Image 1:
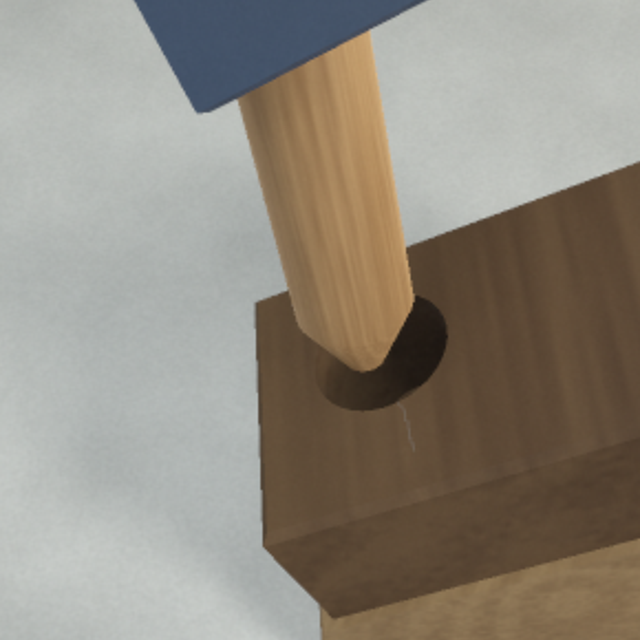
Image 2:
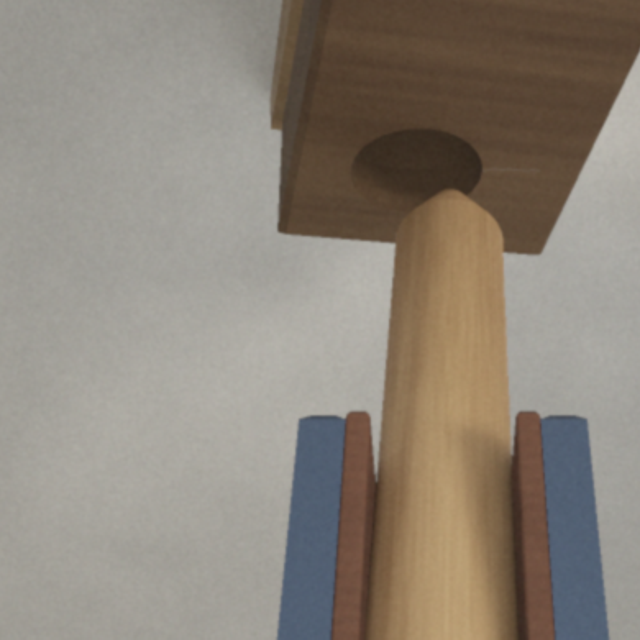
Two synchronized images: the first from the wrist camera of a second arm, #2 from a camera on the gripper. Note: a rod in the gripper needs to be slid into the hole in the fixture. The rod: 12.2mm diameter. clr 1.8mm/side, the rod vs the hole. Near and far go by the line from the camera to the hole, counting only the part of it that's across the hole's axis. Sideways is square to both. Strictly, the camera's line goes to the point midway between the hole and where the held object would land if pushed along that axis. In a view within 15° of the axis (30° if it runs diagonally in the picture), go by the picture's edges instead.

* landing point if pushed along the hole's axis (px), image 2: (447, 177)

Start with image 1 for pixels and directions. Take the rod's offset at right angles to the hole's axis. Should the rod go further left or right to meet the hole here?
right

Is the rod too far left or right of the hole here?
left
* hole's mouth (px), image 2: (416, 172)

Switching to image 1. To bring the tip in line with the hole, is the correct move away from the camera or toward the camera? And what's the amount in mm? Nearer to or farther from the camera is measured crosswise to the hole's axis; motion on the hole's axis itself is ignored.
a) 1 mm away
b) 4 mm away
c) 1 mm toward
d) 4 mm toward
b
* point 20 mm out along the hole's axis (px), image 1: (303, 230)
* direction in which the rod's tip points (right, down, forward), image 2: [0.02, -0.56, 0.83]
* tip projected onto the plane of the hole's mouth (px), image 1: (379, 379)
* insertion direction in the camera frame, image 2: [-0.06, -0.76, 0.65]
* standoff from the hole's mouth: 4 mm
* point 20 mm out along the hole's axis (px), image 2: (424, 313)

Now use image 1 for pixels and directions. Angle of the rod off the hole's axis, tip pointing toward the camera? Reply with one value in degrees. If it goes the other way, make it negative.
+2

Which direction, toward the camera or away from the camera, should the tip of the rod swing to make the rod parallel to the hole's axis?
away
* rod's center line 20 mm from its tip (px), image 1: (331, 200)
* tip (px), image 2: (449, 203)
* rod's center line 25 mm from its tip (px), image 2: (447, 352)
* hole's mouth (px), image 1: (379, 350)
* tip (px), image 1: (365, 357)
